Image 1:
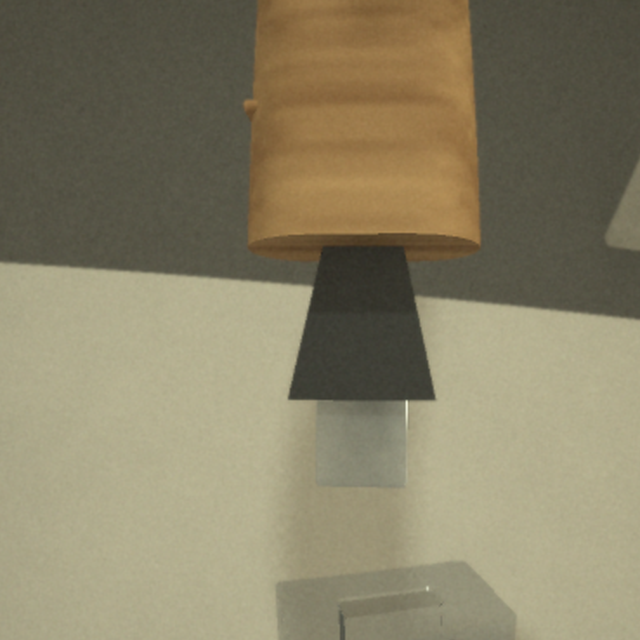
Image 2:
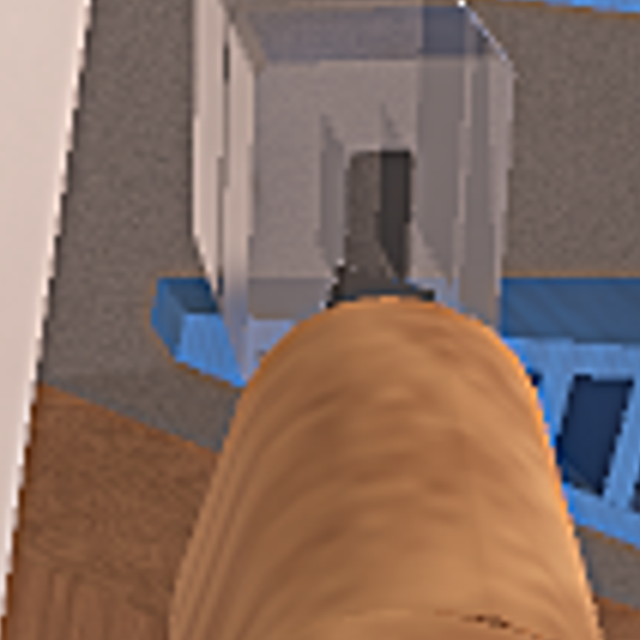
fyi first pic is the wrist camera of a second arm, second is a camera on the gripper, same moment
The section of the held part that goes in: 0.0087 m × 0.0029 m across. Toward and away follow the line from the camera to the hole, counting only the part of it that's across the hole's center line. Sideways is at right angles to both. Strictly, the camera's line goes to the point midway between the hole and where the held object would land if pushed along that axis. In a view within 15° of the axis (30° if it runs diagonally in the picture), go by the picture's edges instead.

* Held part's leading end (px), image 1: [361, 485]
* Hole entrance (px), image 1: [390, 602]
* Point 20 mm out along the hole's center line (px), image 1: [387, 396]
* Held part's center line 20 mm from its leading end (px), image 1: [363, 277]
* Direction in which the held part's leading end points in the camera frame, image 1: [-0.01, 1.00, -0.06]
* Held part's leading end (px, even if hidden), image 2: [339, 341]
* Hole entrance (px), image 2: [378, 230]
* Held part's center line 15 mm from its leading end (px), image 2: [348, 458]
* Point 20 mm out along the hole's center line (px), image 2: [460, 390]
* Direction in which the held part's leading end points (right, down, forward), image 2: [0.03, -0.15, 0.99]
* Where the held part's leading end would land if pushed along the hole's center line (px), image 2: [303, 258]
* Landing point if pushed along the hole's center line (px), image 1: [363, 585]
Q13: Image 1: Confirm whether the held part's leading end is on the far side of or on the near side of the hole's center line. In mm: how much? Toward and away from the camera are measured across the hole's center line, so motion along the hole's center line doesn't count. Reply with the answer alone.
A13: Far side, 4 mm
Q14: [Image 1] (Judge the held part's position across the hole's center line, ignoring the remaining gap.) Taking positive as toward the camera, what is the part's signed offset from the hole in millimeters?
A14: -4 mm
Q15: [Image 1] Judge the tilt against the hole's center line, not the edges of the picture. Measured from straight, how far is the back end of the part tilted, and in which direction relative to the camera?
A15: 10°, away from the camera
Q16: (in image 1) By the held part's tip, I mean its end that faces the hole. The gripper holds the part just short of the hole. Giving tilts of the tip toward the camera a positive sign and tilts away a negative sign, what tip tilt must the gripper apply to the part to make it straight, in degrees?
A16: -10°
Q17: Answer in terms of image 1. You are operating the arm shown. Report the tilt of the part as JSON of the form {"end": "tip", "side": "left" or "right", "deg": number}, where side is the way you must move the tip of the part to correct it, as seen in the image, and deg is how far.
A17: {"end": "tip", "side": "right", "deg": 2}
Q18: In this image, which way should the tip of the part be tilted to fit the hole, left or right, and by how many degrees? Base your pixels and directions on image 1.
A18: Right, 2 degrees
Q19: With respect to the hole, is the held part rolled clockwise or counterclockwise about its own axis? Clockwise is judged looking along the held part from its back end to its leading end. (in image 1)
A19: Clockwise
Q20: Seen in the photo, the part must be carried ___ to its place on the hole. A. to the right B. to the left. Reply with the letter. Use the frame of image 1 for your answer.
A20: A
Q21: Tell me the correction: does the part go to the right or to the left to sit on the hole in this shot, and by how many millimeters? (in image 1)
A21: To the right, 3 millimeters
